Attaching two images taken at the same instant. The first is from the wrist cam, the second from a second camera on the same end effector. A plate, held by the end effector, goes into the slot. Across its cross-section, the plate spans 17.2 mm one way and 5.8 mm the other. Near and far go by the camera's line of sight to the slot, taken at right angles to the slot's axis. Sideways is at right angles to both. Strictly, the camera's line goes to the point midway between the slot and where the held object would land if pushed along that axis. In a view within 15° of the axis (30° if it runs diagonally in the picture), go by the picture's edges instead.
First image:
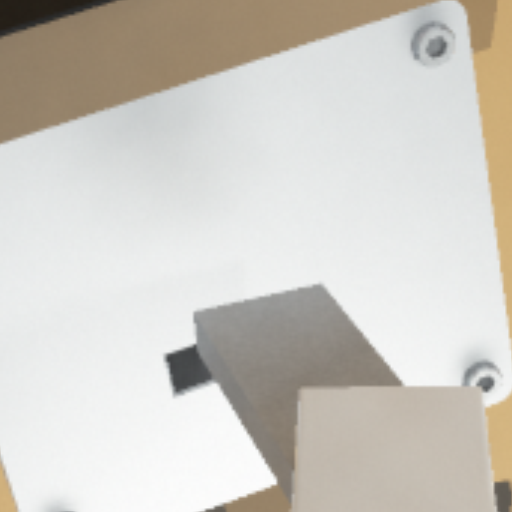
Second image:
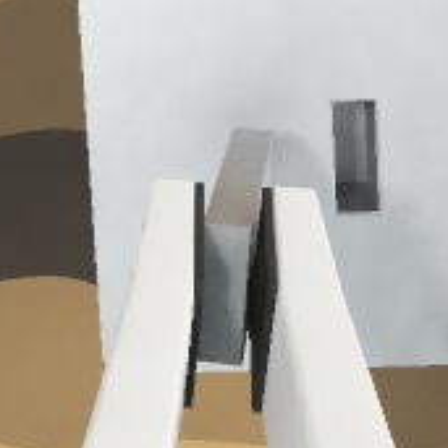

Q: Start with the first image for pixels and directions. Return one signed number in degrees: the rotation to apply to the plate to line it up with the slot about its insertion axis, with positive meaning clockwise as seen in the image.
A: -7
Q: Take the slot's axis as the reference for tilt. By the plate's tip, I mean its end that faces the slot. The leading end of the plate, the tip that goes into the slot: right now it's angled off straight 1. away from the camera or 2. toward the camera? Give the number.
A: 1
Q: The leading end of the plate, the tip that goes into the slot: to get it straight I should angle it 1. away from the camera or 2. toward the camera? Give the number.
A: 2
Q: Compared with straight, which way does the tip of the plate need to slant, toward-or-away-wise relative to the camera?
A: Toward the camera
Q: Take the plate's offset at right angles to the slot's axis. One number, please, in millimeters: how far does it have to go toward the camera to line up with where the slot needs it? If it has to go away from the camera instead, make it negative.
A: -16.0 mm
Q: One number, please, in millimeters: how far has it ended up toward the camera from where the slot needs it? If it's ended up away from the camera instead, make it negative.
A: +16.0 mm
